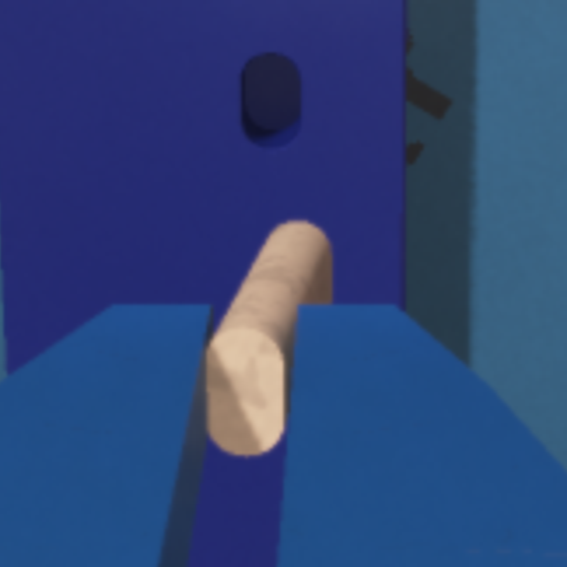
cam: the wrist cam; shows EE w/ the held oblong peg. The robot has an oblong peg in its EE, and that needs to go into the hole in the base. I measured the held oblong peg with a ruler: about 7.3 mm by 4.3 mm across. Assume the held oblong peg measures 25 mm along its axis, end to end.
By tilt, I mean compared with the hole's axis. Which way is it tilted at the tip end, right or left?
right
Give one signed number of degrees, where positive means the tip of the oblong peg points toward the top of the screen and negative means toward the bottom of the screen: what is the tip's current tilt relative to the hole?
-2
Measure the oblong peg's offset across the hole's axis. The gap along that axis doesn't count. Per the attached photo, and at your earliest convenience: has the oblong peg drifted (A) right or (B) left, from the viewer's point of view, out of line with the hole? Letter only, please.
A
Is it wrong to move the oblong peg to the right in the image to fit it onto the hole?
Yes
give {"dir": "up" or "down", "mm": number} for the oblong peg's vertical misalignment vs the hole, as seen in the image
{"dir": "down", "mm": 3.2}
